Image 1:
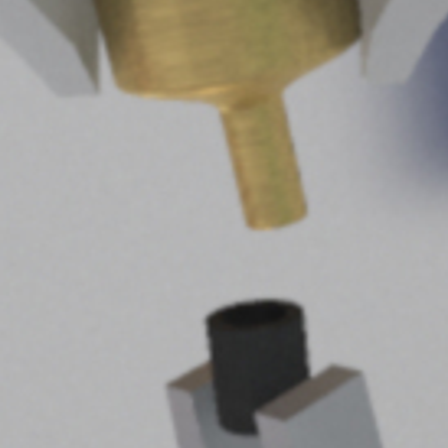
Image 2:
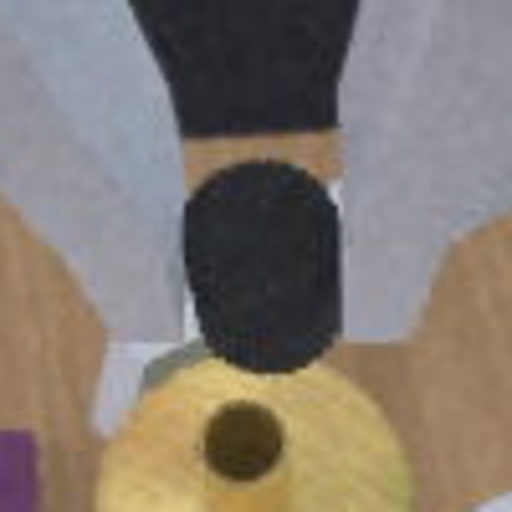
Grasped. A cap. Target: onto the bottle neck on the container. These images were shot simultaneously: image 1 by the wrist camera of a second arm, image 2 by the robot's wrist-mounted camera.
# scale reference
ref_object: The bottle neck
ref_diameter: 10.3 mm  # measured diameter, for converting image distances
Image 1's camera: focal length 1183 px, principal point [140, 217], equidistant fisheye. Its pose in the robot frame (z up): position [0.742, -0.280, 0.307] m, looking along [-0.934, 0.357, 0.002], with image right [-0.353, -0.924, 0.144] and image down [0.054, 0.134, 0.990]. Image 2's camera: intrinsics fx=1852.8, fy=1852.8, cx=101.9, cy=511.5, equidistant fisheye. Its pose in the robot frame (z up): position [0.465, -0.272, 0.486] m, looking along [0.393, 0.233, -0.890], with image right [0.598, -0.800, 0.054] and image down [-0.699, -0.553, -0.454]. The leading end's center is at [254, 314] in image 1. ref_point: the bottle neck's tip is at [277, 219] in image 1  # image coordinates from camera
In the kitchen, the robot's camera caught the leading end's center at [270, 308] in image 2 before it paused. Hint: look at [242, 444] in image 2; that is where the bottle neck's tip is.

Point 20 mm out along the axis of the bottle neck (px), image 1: [301, 330]
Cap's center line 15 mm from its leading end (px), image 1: [264, 402]
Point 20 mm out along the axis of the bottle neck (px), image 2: [232, 390]
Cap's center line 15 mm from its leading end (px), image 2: [261, 240]
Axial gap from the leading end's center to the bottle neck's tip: 11 mm
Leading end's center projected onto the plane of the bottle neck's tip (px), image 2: [273, 343]
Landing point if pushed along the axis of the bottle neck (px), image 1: [238, 247]
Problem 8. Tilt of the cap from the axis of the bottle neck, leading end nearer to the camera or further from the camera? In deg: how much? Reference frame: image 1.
Further, 4°
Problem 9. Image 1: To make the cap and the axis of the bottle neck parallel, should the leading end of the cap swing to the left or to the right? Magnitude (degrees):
Left, 6°
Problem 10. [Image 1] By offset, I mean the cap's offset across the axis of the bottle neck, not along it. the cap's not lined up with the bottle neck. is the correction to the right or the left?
to the right
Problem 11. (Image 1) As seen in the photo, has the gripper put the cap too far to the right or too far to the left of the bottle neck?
It has put it too far to the left.
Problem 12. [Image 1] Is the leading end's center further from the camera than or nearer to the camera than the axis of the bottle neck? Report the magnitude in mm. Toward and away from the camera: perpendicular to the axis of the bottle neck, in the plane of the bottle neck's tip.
Nearer, 10 mm
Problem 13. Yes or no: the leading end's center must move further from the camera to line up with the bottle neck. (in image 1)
Yes
